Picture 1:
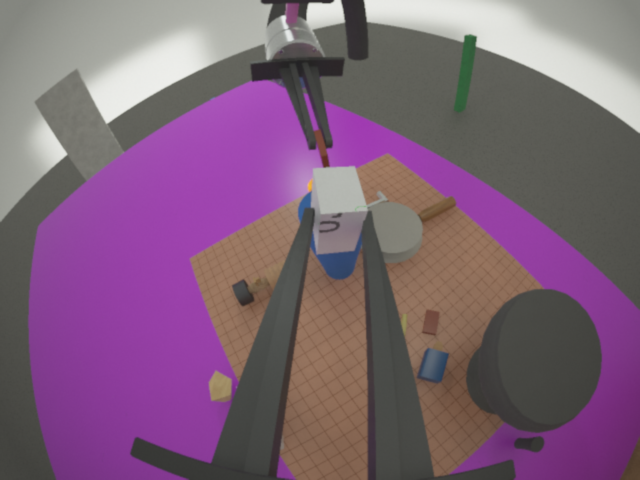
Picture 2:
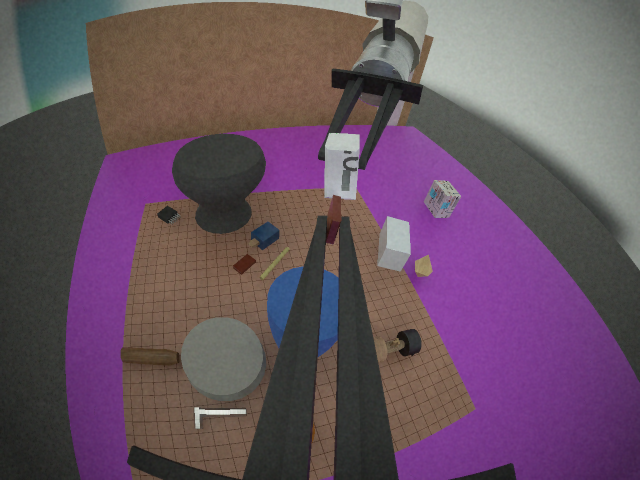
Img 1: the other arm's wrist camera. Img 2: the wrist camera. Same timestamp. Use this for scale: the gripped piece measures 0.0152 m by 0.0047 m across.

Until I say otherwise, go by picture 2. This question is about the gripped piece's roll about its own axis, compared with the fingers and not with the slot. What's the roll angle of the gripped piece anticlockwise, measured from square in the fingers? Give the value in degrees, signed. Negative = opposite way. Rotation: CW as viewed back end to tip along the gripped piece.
-12

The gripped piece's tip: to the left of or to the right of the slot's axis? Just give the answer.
Left

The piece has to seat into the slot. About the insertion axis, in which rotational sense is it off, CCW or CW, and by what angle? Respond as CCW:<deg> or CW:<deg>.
CW:13

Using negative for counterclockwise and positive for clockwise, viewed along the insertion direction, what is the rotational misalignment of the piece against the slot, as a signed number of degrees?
+13°

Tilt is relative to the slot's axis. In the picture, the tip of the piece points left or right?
left

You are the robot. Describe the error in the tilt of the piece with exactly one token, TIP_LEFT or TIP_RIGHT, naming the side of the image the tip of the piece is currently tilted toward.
TIP_LEFT

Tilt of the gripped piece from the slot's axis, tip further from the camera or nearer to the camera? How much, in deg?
Further, 3°

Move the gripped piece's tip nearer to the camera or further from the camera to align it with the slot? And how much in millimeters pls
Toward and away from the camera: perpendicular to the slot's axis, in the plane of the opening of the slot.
Nearer, 3 mm

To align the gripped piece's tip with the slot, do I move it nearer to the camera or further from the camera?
Nearer
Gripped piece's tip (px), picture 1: (325, 163)
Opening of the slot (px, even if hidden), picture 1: (323, 193)
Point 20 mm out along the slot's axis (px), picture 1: (319, 169)
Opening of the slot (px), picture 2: (345, 180)
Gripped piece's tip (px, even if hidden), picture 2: (333, 206)
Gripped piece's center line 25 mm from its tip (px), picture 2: (332, 230)
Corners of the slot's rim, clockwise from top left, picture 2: (342, 169), (350, 170), (349, 191), (341, 190)
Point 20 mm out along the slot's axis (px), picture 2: (344, 195)
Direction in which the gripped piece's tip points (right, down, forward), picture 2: [0.04, -0.58, 0.81]
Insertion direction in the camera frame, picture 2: [0.10, -0.61, 0.78]
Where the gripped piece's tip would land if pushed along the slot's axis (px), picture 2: (337, 183)
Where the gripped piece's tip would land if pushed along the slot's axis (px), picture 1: (332, 196)
